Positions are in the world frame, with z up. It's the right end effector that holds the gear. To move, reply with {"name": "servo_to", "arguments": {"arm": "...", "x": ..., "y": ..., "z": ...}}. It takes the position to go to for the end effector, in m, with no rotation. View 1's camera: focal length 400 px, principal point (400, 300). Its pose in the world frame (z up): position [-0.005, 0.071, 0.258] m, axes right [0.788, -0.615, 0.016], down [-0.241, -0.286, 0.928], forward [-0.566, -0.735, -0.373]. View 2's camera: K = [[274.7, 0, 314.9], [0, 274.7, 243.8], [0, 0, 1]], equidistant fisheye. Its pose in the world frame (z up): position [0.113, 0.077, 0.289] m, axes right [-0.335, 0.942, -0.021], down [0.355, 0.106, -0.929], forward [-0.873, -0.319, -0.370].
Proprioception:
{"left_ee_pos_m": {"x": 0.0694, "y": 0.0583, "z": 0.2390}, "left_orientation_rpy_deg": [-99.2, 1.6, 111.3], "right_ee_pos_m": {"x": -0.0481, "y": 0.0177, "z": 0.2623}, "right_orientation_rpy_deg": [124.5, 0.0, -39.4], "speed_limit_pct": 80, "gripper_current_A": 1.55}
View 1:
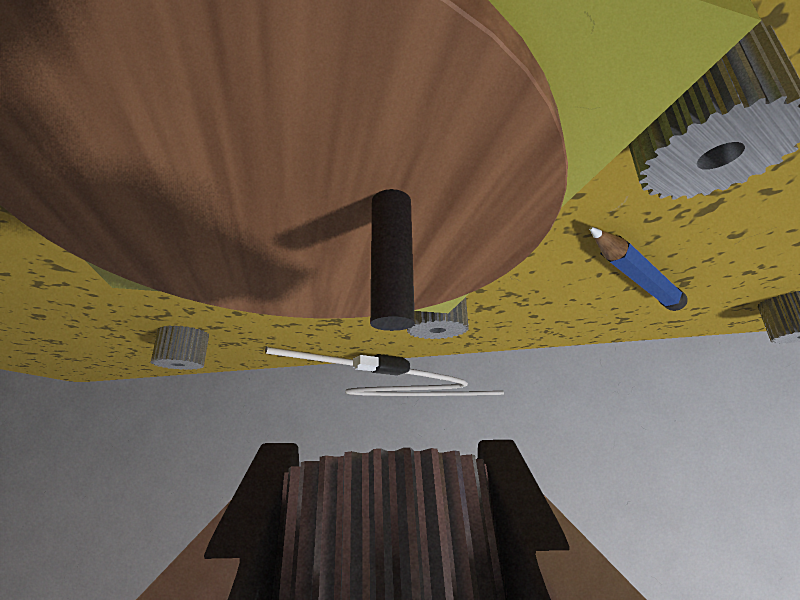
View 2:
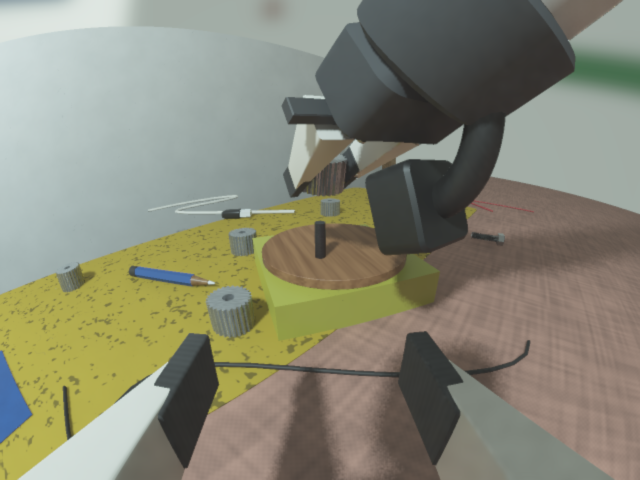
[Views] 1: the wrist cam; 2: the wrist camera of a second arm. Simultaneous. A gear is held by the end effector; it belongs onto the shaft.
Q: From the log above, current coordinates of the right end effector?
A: {"x": -0.0481, "y": 0.0177, "z": 0.2623}

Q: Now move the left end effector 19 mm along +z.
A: {"name": "servo_to", "arguments": {"arm": "left", "x": 0.0694, "y": 0.0583, "z": 0.2580}}
